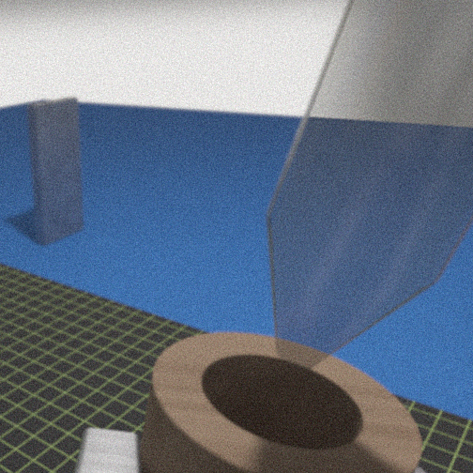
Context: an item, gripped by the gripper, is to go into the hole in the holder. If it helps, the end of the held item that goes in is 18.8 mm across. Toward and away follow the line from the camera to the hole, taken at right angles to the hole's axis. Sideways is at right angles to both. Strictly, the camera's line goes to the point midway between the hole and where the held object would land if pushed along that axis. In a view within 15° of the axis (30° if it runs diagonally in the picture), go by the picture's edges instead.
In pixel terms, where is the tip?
[295, 356]
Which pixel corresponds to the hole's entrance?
[279, 396]
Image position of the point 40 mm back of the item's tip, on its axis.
[452, 24]
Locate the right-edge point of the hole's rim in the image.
[363, 423]
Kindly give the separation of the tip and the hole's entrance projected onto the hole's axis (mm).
5.1 mm
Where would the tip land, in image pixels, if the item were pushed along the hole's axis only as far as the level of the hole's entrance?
[285, 390]
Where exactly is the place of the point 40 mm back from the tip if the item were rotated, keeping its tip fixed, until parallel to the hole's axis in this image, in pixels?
[386, 13]
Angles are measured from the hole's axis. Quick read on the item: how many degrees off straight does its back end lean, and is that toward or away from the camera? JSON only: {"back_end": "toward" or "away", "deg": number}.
{"back_end": "toward", "deg": 4.9}
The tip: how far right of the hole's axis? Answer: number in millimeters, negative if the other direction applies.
0.6
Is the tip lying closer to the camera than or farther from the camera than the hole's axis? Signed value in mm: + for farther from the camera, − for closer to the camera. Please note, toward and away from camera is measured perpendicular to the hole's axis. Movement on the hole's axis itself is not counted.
1.7
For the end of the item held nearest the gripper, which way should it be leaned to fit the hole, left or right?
left
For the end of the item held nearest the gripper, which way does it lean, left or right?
right
